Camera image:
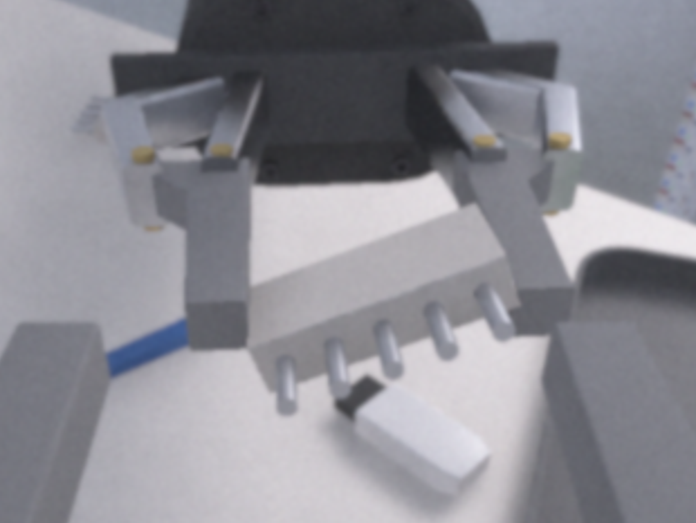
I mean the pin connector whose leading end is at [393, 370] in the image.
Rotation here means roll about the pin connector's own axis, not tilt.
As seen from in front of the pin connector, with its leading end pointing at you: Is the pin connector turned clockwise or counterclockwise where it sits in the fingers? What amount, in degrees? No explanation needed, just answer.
counterclockwise, 20 degrees
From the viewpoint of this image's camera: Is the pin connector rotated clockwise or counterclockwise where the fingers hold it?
counterclockwise
